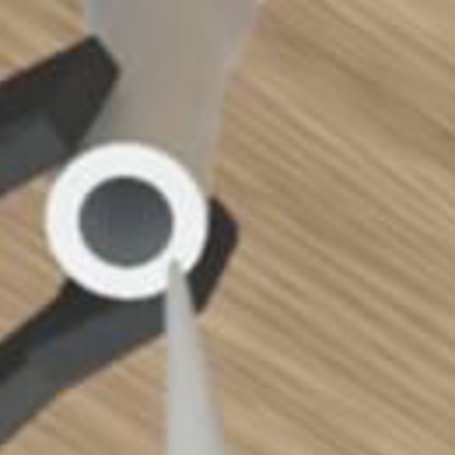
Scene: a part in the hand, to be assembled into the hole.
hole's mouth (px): (125, 222)
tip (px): (174, 264)
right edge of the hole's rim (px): (174, 231)
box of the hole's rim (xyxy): [76, 174, 175, 269]
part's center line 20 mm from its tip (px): (186, 360)
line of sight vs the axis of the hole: 23 degrees
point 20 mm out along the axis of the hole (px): (111, 297)
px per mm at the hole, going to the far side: 8.3
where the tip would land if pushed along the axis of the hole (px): (186, 185)
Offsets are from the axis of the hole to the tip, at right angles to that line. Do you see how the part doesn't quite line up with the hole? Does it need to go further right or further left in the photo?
It needs to go further left.
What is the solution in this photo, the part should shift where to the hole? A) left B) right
A
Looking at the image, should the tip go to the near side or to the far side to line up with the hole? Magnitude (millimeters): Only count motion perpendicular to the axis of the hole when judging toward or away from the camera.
far side, 5.6 mm
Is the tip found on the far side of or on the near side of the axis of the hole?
near side
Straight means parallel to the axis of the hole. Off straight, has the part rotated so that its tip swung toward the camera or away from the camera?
Toward the camera
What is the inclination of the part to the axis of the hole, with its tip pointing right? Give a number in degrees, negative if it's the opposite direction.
-8
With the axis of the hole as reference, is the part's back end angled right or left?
right
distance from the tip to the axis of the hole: 8.3 mm
